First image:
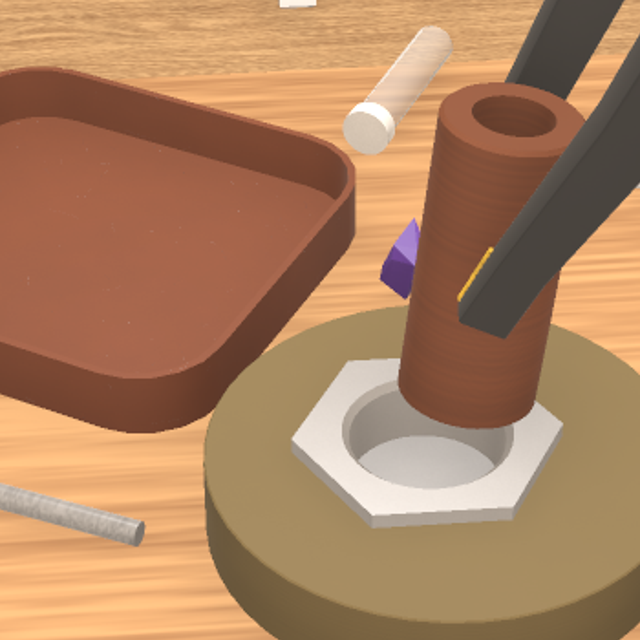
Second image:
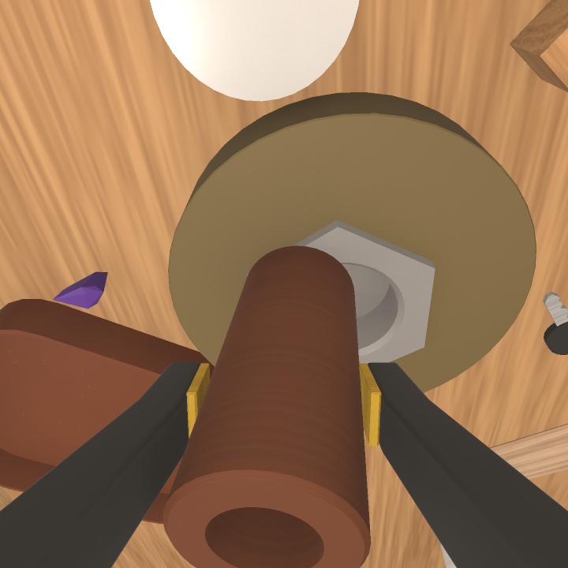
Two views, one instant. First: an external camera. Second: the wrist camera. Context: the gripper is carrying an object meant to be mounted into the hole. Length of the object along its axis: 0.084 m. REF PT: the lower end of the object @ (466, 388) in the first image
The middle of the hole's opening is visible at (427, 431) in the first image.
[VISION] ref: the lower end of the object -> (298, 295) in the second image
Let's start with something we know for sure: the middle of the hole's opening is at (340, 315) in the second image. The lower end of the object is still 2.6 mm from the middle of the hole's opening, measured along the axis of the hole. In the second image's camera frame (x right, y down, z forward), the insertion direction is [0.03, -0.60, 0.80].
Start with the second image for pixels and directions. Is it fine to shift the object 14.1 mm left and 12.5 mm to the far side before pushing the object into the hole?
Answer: No. That move goes the wrong way. Tilt the object's rear end 4° right and 6° to the far side, pivoting on its tip. Move the object 14.1 mm right and 12.5 mm to the far side. Then slide it straight in.
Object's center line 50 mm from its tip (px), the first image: (493, 232)
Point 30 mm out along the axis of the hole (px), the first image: (431, 344)
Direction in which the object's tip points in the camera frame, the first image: [-0.11, 0.80, 0.59]
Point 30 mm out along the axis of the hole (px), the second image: (347, 378)
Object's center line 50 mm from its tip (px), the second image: (283, 402)
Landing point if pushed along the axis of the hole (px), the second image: (298, 290)
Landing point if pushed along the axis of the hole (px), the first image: (466, 395)
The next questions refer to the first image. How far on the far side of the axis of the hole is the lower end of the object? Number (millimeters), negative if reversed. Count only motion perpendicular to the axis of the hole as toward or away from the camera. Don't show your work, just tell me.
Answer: +16.0
